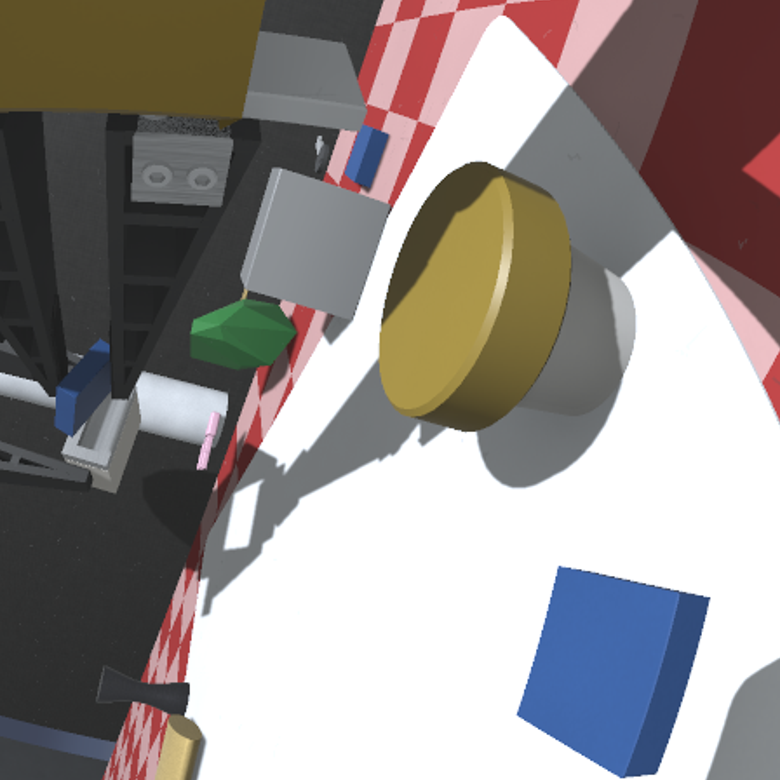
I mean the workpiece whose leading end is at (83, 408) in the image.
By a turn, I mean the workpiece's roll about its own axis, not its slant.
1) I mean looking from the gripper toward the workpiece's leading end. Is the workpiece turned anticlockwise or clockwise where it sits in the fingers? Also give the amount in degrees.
30° clockwise
